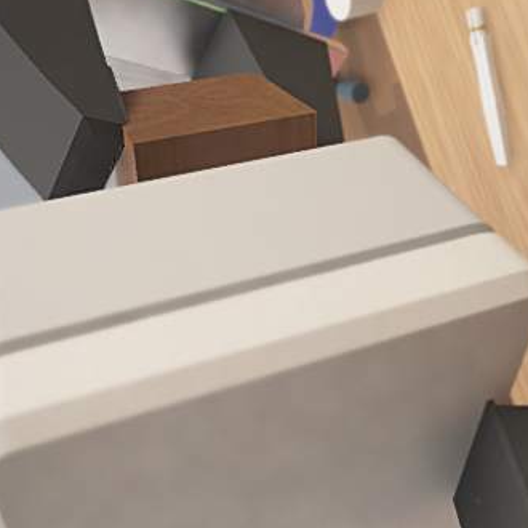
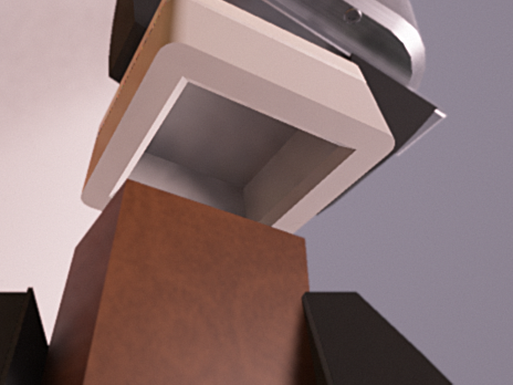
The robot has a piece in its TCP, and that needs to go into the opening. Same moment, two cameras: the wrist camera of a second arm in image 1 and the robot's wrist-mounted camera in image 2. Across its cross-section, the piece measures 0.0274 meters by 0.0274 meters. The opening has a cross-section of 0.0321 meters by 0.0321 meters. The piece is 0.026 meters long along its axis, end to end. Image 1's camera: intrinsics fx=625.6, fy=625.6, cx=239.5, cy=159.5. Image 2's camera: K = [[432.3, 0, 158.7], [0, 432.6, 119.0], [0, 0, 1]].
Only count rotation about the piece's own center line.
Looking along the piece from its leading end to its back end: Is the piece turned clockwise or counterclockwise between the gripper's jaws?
counterclockwise
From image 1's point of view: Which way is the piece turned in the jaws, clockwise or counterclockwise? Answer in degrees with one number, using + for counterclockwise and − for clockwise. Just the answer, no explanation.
24
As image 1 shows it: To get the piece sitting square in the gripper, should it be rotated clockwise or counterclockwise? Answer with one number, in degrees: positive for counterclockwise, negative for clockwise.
-24
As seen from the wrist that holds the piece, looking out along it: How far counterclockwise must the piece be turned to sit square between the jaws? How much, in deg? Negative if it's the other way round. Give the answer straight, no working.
24
